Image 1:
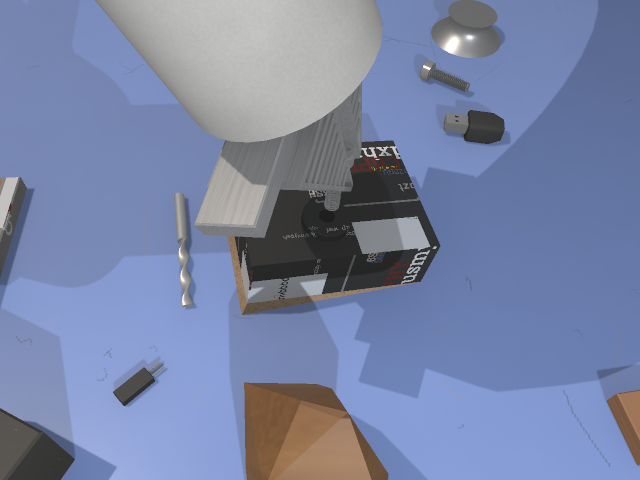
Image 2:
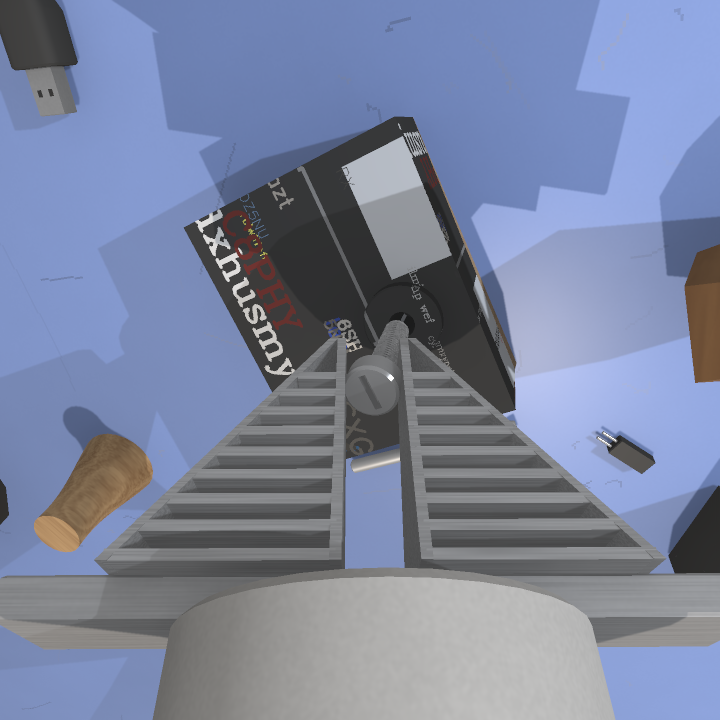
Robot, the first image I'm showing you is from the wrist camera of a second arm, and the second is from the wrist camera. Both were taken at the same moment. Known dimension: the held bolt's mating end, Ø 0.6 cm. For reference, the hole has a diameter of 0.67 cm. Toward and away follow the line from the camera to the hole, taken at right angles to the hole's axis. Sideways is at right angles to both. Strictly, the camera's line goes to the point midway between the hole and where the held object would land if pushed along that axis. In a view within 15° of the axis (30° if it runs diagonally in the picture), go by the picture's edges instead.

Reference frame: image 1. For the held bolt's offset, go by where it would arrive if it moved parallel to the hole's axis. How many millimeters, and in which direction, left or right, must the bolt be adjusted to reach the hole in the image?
1 mm, left
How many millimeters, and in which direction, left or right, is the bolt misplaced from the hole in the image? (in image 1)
1 mm, right
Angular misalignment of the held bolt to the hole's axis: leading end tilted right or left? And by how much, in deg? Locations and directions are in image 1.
5.1° right
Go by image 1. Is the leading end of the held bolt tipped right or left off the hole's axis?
right
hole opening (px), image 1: x=327, y=216
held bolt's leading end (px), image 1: x=331, y=205
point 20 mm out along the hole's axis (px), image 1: x=336, y=181
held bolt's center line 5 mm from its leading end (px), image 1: x=332, y=196
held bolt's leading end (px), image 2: x=397, y=330
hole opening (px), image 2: x=401, y=324
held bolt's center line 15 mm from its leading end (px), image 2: x=384, y=359
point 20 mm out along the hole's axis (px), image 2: x=386, y=354
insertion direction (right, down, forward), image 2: [0.24, -0.38, 0.89]
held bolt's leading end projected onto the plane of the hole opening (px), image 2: x=401, y=322
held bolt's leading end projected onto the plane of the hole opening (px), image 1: x=328, y=216
